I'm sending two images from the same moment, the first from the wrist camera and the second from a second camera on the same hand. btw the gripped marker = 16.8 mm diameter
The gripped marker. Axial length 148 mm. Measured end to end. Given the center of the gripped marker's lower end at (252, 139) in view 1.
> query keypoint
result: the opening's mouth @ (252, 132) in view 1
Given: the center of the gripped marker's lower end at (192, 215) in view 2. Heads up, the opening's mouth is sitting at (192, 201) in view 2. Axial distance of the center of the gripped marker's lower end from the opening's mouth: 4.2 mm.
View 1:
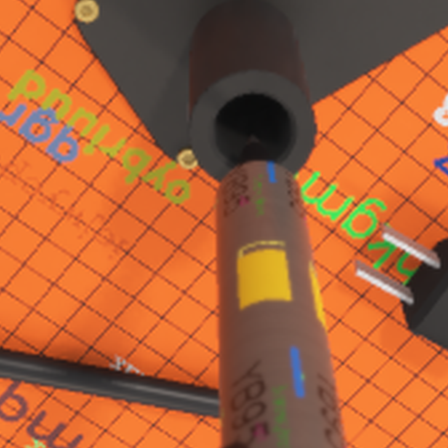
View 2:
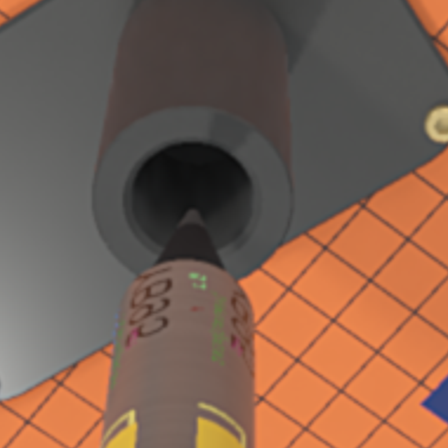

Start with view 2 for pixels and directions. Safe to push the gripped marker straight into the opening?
Yes. It's lined up and straight, so push it straight in.
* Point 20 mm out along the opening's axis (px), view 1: (256, 169)
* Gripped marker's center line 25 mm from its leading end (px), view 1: (257, 187)
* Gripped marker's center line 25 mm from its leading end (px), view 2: (187, 298)
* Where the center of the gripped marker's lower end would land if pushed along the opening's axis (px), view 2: (193, 202)
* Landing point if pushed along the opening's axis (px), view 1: (251, 131)

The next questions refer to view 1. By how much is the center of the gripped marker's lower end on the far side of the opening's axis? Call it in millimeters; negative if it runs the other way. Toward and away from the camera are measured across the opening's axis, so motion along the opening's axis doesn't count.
-0.1
